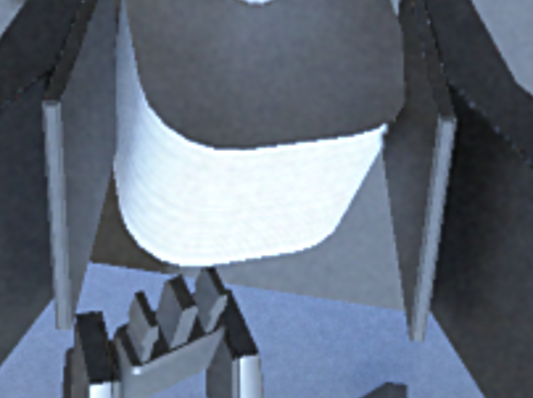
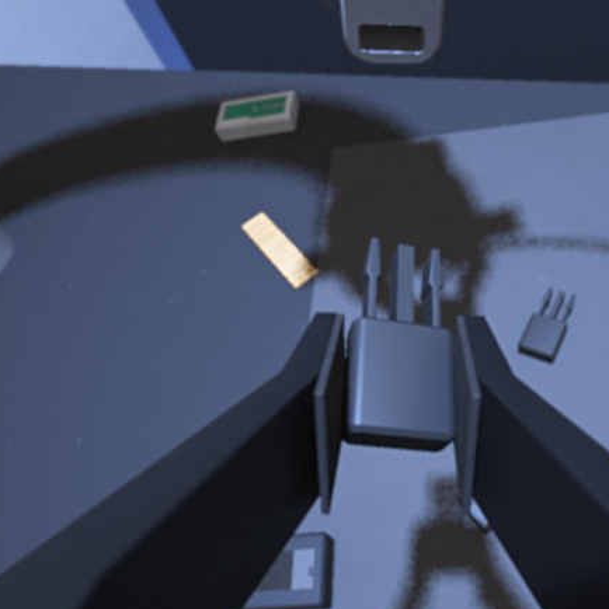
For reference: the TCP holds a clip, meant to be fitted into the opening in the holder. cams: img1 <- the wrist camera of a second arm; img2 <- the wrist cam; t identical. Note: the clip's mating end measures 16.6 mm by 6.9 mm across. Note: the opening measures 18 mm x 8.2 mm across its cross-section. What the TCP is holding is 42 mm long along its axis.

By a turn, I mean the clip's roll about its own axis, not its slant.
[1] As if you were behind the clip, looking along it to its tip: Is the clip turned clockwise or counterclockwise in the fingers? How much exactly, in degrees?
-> clockwise, 15°

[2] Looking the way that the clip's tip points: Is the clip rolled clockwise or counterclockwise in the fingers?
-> clockwise

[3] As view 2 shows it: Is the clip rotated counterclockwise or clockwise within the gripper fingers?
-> clockwise

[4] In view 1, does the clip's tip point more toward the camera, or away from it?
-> toward
